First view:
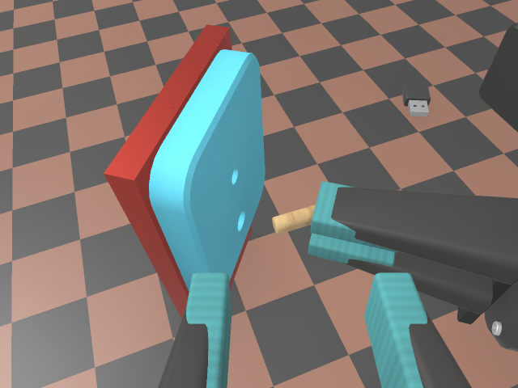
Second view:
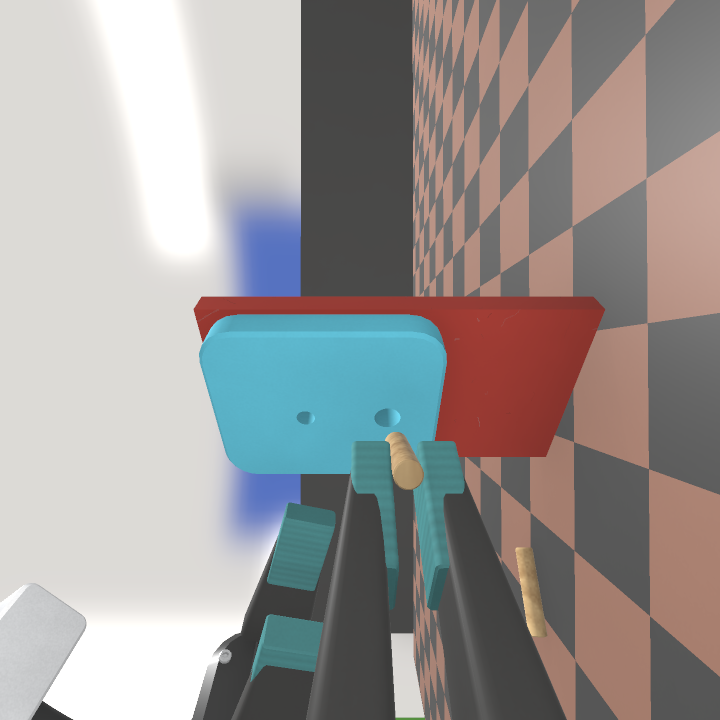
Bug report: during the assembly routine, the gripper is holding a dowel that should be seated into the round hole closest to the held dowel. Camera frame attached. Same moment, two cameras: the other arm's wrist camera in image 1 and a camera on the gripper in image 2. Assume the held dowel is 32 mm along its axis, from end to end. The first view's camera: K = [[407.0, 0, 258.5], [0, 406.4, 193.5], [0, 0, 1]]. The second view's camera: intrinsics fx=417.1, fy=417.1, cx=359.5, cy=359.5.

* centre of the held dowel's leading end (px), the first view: [274, 226]
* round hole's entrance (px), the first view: [241, 220]
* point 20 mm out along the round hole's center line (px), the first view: [291, 232]
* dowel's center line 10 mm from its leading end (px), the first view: [298, 218]
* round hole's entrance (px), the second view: [387, 418]
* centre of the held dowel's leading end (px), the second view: [396, 443]
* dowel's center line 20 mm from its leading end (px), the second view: [403, 461]
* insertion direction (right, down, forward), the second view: [0.00, -0.60, 0.80]
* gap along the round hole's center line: 12.8 mm
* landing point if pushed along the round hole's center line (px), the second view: [393, 413]
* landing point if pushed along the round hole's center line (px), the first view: [243, 218]

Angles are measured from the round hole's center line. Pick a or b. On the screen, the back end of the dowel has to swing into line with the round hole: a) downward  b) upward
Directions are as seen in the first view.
a

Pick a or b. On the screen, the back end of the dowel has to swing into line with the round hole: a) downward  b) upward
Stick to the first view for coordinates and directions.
a

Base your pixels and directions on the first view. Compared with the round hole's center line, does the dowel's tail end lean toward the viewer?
no

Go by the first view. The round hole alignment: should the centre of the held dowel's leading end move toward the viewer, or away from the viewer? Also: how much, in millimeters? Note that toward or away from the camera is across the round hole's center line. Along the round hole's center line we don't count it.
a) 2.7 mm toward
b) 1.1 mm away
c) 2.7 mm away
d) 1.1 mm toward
a

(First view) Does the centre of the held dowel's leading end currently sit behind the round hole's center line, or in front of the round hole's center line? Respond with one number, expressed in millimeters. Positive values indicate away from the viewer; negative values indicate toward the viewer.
+2.7
